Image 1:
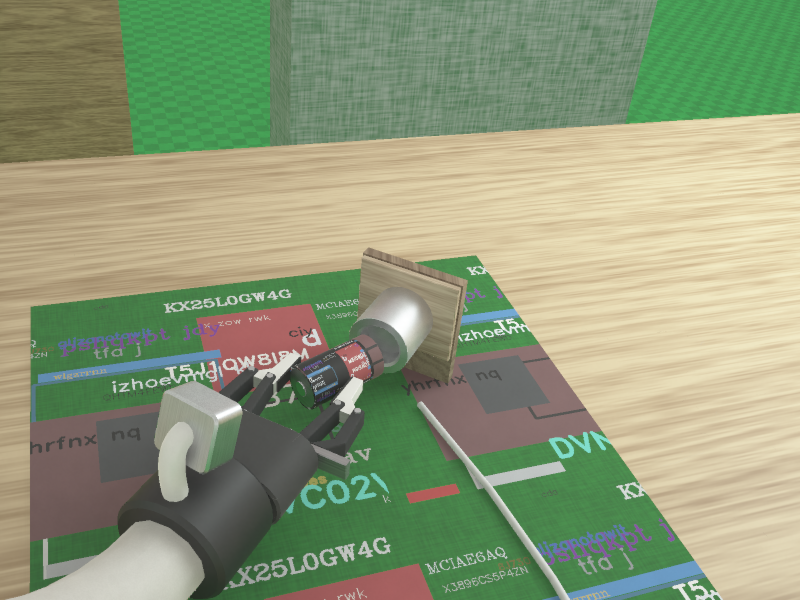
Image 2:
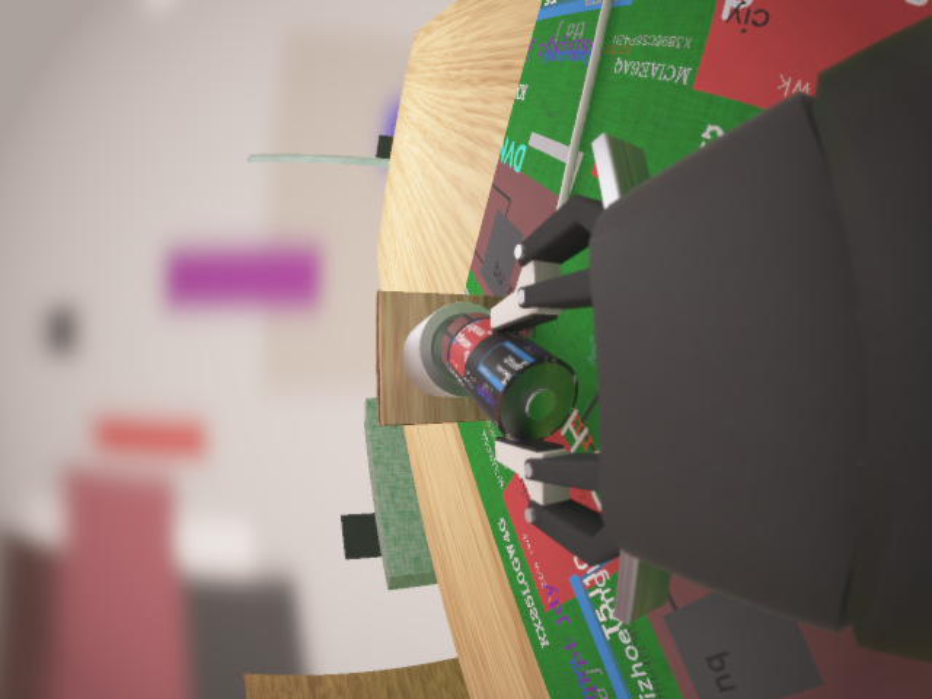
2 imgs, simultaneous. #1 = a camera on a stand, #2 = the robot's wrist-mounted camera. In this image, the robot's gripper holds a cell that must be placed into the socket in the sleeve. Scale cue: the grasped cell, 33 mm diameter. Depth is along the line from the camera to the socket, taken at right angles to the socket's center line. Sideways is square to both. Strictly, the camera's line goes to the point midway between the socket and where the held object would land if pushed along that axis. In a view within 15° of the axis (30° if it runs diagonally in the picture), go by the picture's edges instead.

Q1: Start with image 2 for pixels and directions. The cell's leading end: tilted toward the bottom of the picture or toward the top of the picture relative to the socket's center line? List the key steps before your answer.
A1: Leading end at (473, 345)
50 mm back along its center line: (524, 390)
If it were straight, that would be at (523, 329)
The difference has a component of 58.4 px toward the bottom of the picture
At about 2.79 px/mm, that's 58.4 / 2.79 = 20.9 mm
Its back end leans asin(20.9 / 50) = 25° that way, so its leading end points toward the top of the picture
=> Up

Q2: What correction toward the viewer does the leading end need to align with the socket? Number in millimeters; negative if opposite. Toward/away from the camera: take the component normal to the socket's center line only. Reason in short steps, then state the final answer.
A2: Image 2: leading end at (473, 345), socket at (466, 349)
Image 1: leading end at (370, 355), socket at (377, 346)
Let g be the gap along the axis, d the offset away from image 2's camera, and s the offset downward in image 2
s ≈ -0.6 mm
In image 2 it looks 3.8 mm out along the axis: 0.35 g + 0.94 d = 3.8
In image 1 it looks 8.3 mm out along the axis: 0.7 g + 0.53 d + 0.48 s = 8.3
Solving: g = 12.8 mm, d = -0.7 mm
=> -0.7

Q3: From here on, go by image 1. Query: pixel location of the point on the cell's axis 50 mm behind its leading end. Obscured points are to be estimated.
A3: (314, 382)

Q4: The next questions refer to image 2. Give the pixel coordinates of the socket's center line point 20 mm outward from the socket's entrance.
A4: (481, 344)

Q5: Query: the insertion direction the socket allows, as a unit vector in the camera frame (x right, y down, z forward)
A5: [-0.33, 0.10, 0.94]

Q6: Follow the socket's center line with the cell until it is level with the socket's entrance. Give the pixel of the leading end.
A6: (464, 348)

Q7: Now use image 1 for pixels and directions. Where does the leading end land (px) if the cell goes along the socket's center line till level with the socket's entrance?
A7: (378, 345)
